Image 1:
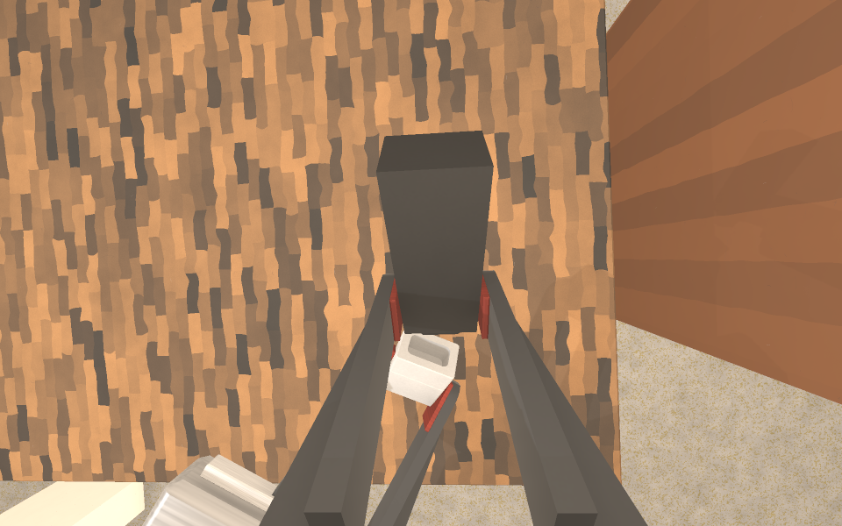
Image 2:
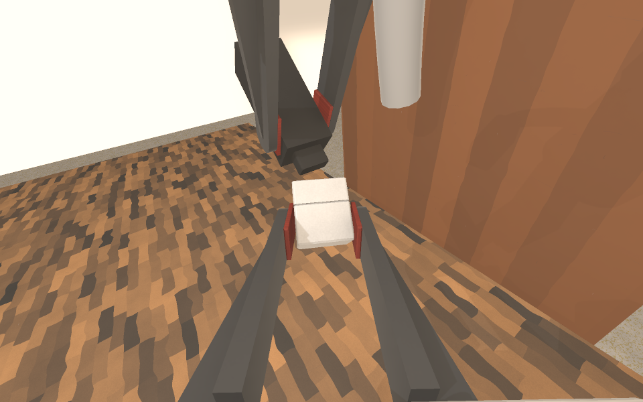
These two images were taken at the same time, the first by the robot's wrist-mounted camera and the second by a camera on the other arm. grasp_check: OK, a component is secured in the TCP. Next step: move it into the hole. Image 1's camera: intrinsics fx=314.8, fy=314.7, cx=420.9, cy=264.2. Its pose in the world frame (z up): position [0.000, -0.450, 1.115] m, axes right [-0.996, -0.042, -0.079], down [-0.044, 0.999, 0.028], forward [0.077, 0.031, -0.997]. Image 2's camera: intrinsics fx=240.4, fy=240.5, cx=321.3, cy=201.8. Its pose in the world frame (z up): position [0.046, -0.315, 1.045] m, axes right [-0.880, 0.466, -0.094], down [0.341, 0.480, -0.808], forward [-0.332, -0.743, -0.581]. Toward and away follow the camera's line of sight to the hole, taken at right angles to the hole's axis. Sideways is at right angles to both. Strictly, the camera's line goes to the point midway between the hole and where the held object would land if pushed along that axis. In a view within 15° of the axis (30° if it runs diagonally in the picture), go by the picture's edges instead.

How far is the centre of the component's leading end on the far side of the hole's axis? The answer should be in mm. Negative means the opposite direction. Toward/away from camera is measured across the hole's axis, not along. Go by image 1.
5
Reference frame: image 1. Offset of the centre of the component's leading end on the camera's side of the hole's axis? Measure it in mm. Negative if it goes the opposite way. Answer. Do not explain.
-5
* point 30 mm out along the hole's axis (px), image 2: (311, 133)
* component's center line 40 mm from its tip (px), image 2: (282, 106)
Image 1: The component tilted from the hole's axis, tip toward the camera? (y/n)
no
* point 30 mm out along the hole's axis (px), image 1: (455, 308)
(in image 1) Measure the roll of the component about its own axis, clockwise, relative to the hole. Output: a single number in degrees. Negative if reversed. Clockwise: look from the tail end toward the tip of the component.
-13
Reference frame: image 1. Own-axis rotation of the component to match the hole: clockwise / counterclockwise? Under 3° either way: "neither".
clockwise
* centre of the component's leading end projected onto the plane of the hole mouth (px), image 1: (431, 341)
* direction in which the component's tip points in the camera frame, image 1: [0.06, 0.72, 0.69]
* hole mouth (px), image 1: (429, 350)
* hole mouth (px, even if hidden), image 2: (317, 185)
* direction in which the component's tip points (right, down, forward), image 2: [0.44, 0.89, -0.14]
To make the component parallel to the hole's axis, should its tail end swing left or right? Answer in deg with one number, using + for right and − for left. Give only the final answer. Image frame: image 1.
18
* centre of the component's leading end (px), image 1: (440, 326)
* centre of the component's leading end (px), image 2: (314, 168)
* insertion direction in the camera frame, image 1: [-0.30, 0.69, 0.66]
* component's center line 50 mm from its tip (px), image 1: (436, 230)
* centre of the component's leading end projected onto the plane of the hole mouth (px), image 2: (316, 188)
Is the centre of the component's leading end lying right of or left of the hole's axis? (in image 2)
left
